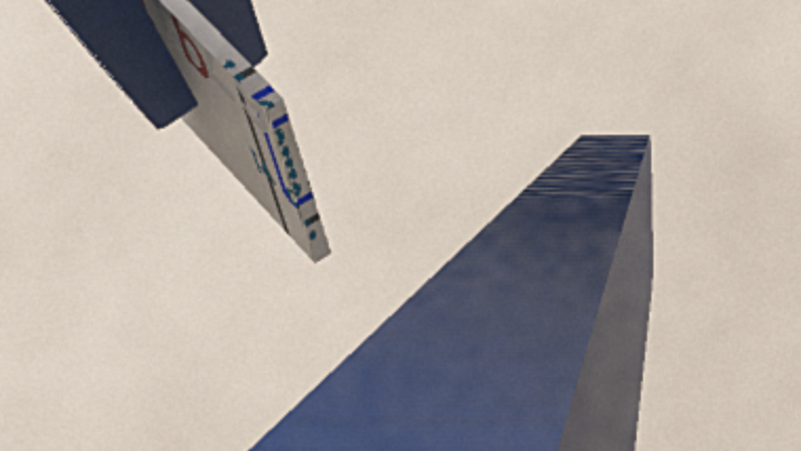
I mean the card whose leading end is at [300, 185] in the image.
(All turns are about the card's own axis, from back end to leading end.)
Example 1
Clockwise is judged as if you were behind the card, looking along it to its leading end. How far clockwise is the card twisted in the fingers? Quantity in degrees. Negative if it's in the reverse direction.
-7
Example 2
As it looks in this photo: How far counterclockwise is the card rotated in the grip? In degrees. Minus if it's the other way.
-7
